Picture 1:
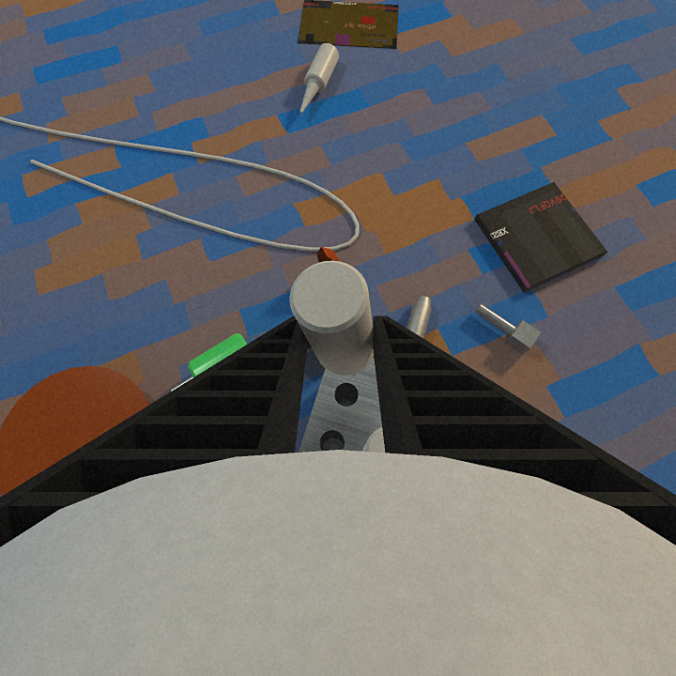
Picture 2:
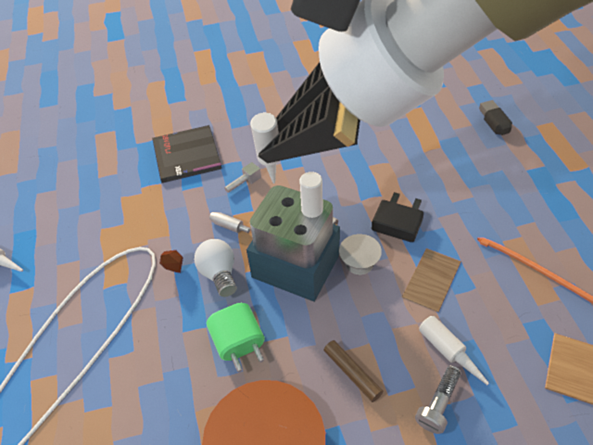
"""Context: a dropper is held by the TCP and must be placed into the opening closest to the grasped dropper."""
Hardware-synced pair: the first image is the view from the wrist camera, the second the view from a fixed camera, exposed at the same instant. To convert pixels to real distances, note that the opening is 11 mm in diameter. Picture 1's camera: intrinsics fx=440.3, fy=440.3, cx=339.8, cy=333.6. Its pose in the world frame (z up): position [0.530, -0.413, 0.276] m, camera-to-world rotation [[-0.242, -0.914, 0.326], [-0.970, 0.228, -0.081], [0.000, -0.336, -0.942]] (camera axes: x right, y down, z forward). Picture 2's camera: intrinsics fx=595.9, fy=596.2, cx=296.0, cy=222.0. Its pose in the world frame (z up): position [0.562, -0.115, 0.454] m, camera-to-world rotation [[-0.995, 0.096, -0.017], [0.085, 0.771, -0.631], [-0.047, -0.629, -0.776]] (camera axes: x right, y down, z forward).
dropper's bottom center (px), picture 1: [353, 373]
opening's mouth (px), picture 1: [346, 394]
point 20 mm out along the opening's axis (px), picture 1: [347, 384]
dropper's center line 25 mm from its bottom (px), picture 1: [347, 352]
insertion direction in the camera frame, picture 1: [0.00, 0.34, 0.94]
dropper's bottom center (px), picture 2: [274, 182]
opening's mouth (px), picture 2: [275, 221]
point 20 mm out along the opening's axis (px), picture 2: [273, 205]
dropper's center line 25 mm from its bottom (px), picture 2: [270, 161]
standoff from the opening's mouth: 44.7 mm
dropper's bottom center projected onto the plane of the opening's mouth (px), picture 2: [278, 219]
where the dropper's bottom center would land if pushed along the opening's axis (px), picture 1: [351, 398]
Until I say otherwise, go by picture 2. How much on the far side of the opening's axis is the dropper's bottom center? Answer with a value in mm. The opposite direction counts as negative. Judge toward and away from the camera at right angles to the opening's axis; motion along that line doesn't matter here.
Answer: 1.6
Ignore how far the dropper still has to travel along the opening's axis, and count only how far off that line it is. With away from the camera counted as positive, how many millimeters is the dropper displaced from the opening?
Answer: 1.6 mm
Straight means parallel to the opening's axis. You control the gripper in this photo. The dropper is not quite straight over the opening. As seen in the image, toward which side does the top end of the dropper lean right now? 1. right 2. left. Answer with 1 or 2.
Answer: 2
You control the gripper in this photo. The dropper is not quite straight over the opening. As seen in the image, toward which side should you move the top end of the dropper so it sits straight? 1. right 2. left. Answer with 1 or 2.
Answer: 1
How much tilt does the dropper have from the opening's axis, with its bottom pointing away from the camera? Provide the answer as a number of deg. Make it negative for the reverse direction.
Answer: 6.1
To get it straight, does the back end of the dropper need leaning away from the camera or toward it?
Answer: Away from the camera
